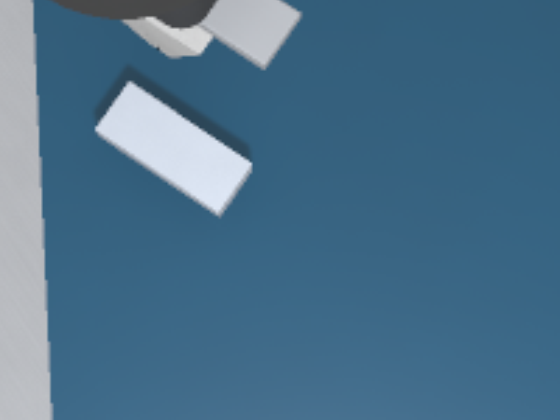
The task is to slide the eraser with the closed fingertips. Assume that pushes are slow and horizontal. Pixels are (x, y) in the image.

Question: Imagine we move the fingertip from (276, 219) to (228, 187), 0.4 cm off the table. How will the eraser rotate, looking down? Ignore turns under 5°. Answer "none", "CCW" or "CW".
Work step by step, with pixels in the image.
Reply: In the image, it goes mostly left.
The center of mass is at (174, 149).
The push's line passes through the center of mass.
Pushing left, through the center of mass, slides it with almost no turn.
Answer: none
